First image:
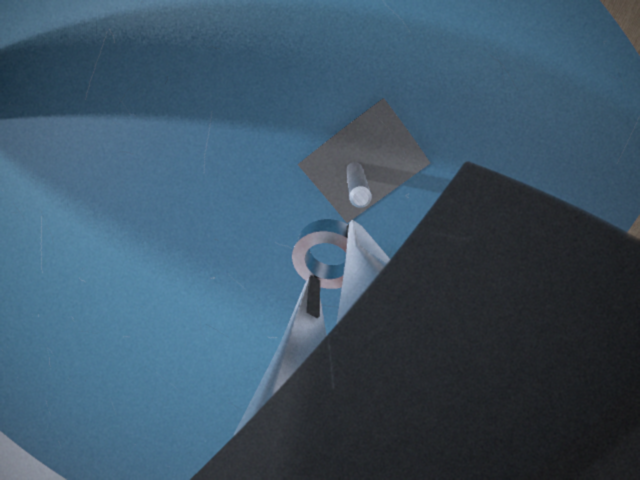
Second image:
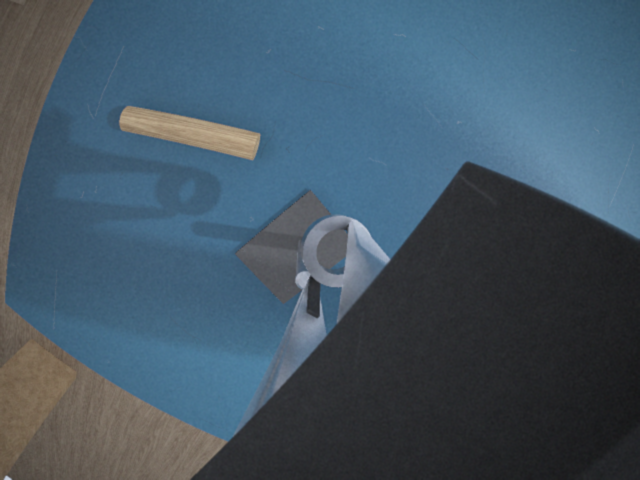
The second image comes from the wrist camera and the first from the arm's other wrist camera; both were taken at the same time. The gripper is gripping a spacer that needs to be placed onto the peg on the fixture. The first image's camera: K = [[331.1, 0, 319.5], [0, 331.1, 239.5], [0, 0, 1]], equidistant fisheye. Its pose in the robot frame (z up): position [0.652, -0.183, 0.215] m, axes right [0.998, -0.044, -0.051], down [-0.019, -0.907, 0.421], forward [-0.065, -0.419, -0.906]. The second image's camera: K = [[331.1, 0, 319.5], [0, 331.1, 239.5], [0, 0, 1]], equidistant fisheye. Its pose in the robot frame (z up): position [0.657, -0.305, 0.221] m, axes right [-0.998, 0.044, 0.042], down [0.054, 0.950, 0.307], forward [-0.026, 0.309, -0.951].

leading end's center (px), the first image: (330, 248)
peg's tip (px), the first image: (360, 198)
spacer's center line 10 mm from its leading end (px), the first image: (327, 261)
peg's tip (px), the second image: (305, 281)
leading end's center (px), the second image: (334, 248)
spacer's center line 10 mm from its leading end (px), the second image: (338, 252)
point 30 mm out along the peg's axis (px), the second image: (305, 310)
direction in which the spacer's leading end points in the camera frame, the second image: [-0.16, -0.15, 0.98]
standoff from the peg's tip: 10 mm
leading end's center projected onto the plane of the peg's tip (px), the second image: (332, 241)
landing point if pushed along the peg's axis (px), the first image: (330, 239)
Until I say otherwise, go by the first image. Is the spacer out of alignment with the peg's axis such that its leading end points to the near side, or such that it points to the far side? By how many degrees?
near side, 8.7°
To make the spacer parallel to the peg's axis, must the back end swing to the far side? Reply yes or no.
no
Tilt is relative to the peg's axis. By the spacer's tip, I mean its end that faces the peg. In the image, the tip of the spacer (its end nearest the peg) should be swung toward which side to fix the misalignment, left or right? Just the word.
left
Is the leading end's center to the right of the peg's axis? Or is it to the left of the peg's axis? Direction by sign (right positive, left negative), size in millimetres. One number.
-16
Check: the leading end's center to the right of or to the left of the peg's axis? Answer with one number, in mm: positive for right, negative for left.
-16
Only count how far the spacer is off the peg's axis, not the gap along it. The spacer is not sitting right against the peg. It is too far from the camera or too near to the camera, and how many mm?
Too far from the camera, by 21 mm.
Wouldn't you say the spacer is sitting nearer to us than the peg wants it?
No
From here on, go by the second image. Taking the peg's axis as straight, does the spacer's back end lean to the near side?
yes
